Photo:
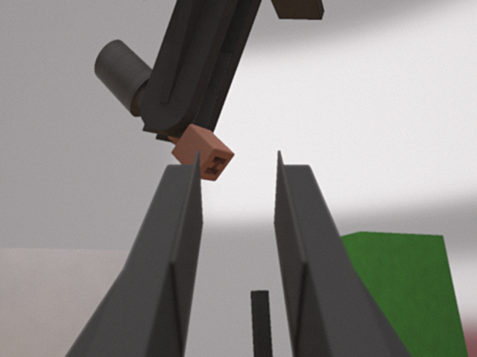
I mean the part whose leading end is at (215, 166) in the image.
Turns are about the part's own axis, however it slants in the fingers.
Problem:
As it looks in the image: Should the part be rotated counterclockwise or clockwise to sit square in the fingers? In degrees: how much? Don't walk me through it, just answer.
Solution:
clockwise, 13°
